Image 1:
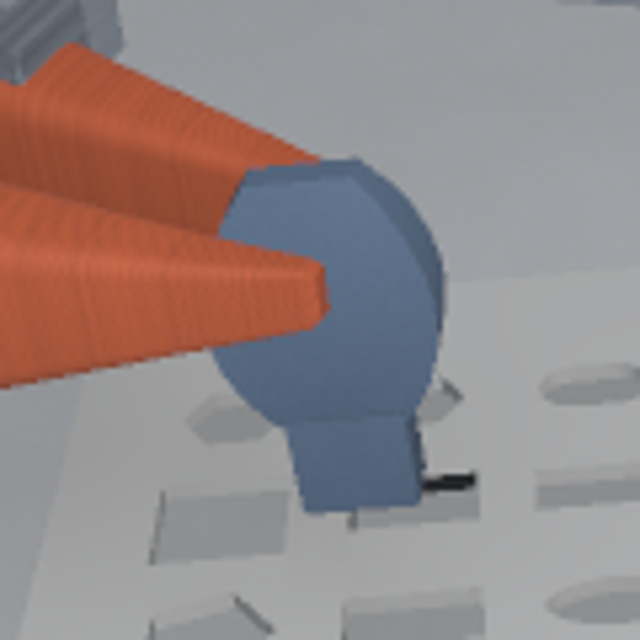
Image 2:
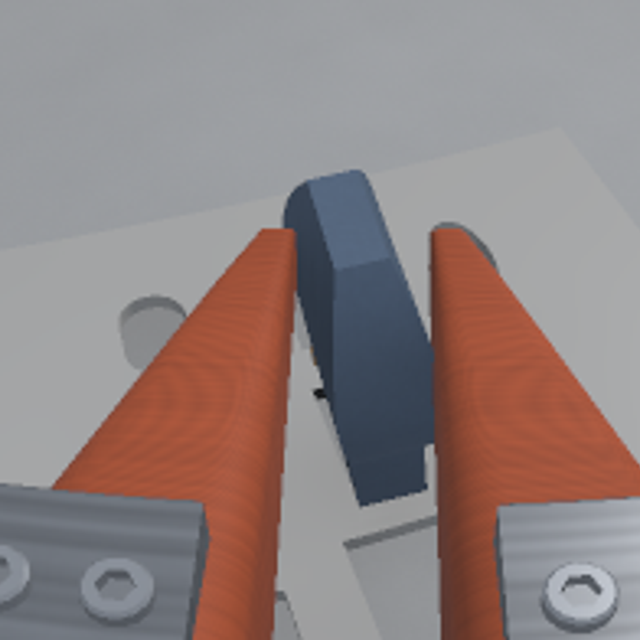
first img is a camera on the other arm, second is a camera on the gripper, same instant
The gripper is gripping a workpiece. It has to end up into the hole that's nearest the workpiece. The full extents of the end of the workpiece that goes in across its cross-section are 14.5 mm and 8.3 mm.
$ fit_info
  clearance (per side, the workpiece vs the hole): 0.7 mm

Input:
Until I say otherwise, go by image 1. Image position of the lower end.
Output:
(366, 492)
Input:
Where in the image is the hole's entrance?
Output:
(414, 500)
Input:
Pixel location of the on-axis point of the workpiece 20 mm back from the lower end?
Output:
(337, 351)
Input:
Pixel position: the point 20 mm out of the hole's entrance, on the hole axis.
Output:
(395, 365)
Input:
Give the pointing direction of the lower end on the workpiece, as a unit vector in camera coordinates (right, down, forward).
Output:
[0.11, 0.83, 0.55]
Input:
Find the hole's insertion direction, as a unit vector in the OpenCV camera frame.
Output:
[0.06, 0.80, 0.60]
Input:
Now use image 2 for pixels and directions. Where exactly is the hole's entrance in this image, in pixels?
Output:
(367, 425)
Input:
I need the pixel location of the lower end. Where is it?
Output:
(378, 453)
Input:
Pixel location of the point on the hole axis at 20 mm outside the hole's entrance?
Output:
(361, 322)
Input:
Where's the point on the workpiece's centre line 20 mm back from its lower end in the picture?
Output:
(365, 359)
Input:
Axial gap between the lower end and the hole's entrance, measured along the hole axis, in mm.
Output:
2 mm
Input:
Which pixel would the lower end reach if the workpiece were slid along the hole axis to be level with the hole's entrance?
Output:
(378, 461)
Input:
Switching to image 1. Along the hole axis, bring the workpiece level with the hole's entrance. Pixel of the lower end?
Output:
(368, 502)
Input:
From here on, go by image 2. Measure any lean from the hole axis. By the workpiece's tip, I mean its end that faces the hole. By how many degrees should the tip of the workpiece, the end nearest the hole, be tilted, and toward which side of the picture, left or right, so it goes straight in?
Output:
3° to the left
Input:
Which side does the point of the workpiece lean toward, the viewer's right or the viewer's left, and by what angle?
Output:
The viewer's right, 3°
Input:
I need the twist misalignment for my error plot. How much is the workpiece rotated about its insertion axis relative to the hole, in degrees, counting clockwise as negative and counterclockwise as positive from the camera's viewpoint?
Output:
-4°
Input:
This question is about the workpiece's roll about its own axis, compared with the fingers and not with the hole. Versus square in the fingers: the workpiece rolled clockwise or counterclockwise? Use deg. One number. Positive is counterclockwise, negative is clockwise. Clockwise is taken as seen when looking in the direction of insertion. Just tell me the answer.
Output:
15
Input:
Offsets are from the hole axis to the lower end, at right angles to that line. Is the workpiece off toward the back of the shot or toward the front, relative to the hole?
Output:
Toward the front
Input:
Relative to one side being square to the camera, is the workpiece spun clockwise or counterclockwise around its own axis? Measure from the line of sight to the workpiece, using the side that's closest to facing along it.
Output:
Counterclockwise
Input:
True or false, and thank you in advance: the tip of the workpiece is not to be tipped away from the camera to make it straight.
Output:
True
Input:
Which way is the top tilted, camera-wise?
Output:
Toward the camera.
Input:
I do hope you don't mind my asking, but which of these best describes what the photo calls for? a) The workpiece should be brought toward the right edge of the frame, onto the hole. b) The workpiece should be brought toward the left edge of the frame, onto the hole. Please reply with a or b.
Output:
b
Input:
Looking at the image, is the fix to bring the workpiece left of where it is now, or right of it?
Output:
The fix is to bring it left.
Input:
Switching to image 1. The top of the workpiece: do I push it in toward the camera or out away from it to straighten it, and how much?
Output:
In toward the camera, 4 degrees
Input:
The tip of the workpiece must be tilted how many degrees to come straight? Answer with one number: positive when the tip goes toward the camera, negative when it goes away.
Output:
-4°
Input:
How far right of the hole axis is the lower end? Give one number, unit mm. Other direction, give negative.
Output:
-6
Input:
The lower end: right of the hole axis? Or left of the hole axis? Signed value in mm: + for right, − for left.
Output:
-6
